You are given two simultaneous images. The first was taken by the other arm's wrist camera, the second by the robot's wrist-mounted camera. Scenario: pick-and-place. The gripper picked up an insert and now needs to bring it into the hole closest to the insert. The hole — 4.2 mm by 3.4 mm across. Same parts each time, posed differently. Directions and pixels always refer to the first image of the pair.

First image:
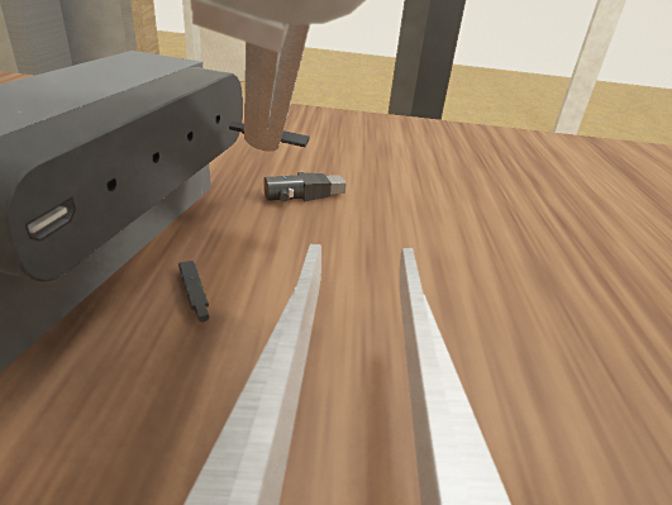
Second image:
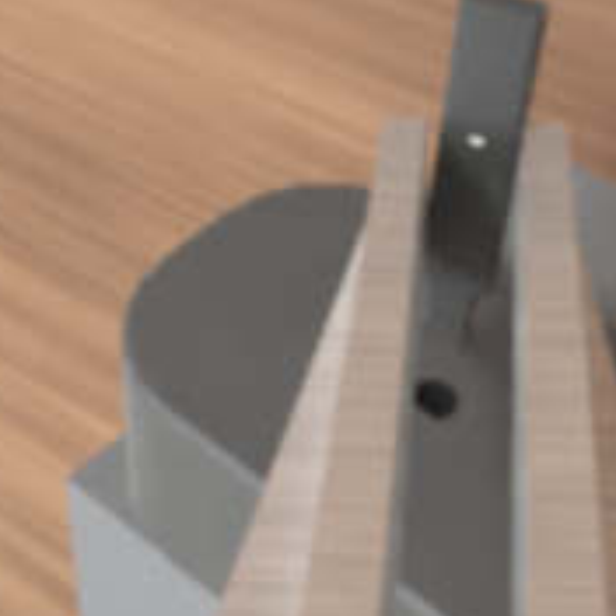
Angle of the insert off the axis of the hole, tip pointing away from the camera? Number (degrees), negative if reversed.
2
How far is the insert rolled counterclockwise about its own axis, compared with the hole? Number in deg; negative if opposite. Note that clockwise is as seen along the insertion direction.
22
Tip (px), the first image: [230, 125]
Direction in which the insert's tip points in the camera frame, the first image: [-0.96, -0.24, 0.15]

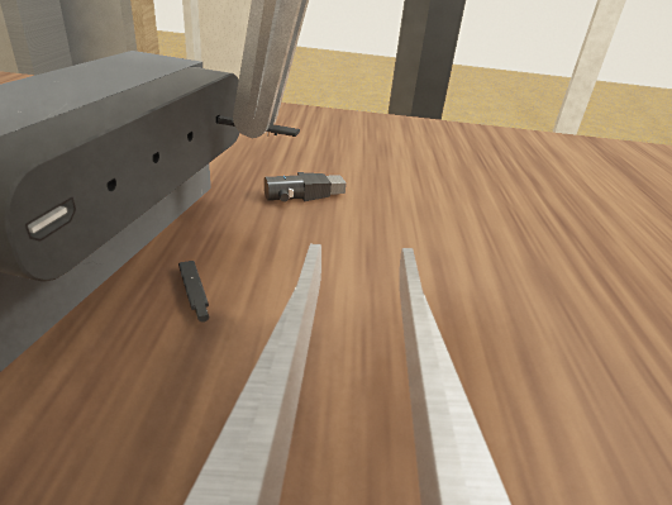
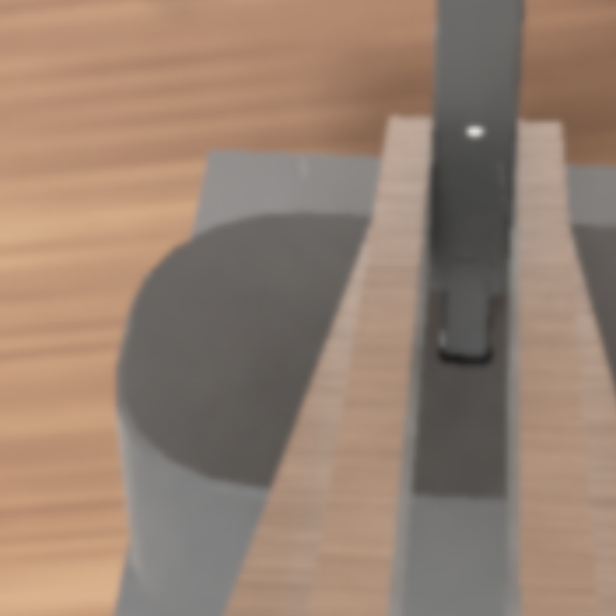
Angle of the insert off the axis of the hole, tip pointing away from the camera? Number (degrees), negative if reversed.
0
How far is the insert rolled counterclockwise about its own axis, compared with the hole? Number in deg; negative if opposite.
0
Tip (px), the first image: [219, 119]
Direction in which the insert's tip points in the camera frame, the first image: [-0.97, -0.20, 0.12]

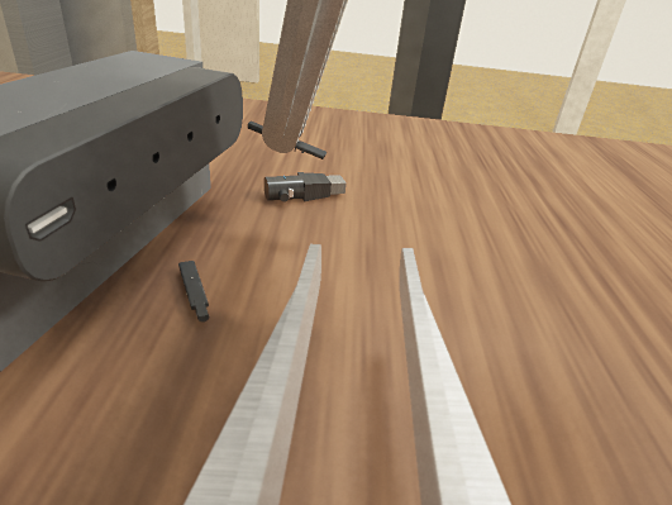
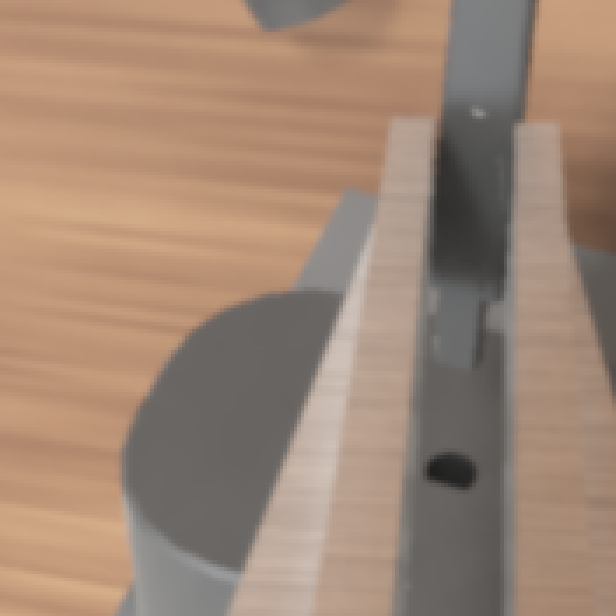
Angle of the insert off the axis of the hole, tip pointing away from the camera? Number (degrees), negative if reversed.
-5
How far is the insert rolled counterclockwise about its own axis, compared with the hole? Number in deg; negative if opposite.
0
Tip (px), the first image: [248, 124]
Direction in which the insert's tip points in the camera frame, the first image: [-0.92, -0.38, -0.02]
